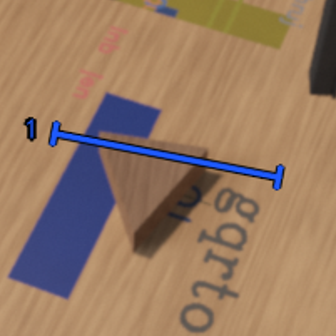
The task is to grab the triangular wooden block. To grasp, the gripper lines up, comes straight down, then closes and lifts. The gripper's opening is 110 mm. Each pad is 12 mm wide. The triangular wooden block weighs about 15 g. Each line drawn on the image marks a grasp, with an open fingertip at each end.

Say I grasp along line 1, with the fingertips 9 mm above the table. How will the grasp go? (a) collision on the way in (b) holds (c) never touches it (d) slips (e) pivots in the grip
b
